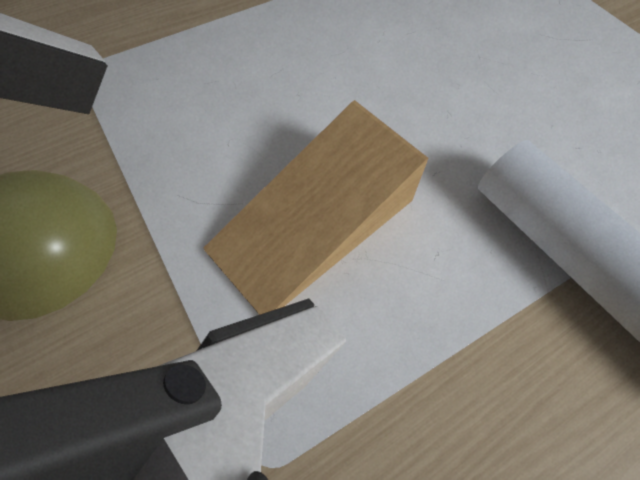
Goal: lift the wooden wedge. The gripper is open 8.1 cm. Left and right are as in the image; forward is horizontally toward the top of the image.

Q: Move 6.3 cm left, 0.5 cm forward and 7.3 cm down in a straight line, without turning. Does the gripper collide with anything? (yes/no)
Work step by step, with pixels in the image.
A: Path of the gripper's tip: (179, 189) to (71, 286)
Height above the table: 9.6 cm to 2.3 cm
After 7.7 cm, a finger hits the dome at (24, 198).
Answer: yes
